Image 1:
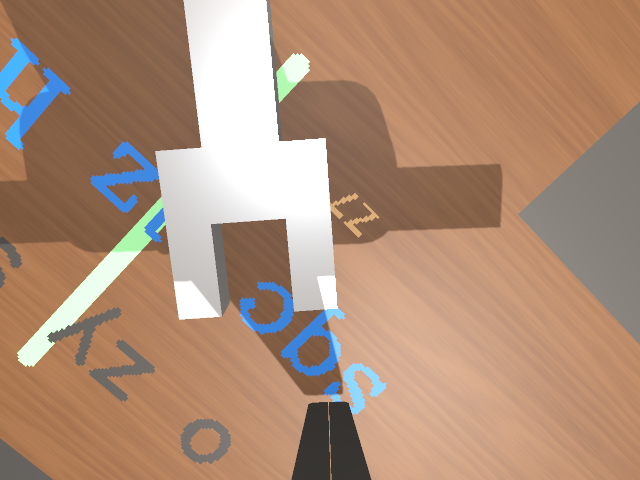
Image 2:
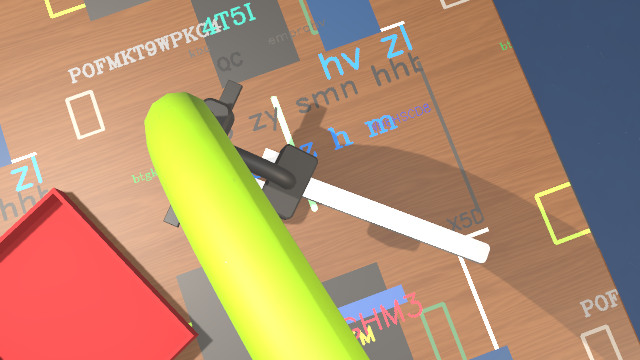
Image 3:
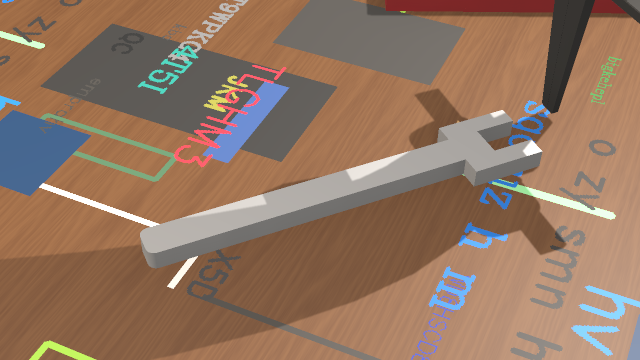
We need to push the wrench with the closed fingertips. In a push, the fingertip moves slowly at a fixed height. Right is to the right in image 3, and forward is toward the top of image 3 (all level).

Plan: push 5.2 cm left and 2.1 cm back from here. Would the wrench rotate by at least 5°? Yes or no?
No
